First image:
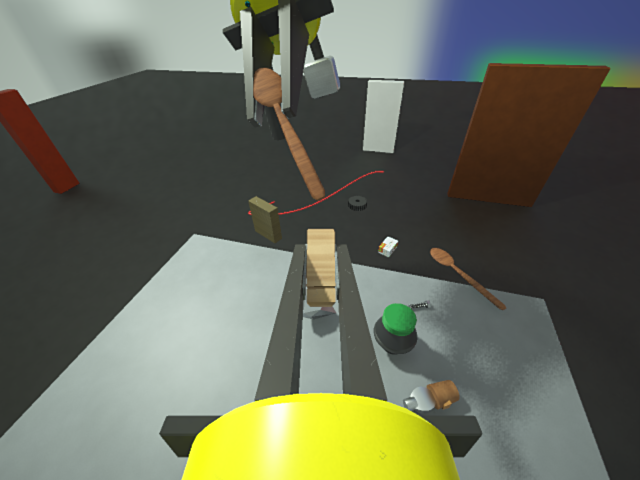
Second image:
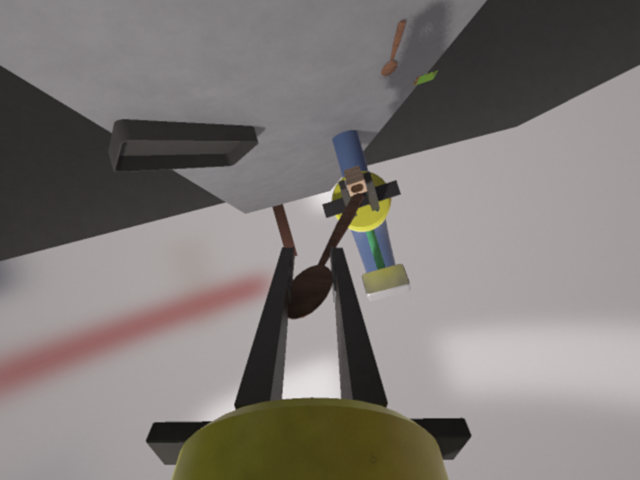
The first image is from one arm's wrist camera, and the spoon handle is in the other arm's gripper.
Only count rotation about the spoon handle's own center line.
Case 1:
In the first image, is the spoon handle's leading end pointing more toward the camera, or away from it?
toward
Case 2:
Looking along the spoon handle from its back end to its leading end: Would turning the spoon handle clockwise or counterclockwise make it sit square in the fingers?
clockwise
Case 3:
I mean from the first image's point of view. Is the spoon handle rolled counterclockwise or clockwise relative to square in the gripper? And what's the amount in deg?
clockwise, 18°
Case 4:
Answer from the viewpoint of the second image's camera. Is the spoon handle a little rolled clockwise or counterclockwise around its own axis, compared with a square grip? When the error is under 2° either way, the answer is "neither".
counterclockwise
